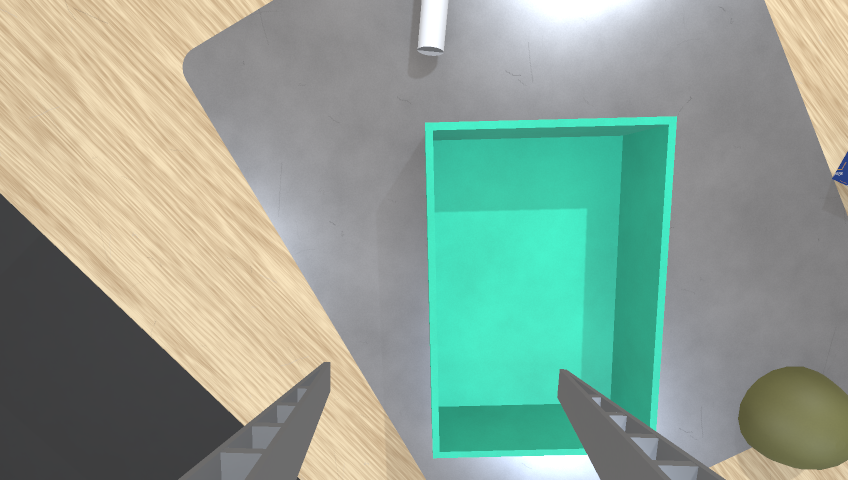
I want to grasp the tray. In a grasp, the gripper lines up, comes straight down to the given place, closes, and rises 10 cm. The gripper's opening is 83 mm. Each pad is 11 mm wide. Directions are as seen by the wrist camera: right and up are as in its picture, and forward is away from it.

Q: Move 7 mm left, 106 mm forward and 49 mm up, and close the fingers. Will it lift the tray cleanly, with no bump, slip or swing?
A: Yes.

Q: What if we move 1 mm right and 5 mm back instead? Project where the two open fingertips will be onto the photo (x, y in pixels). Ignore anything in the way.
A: (329, 380) and (564, 388)

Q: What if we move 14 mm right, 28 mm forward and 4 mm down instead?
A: (378, 363) and (567, 369)

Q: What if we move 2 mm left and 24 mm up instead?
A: (325, 309) and (552, 316)

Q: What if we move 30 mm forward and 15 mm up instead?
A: (348, 317) and (535, 323)
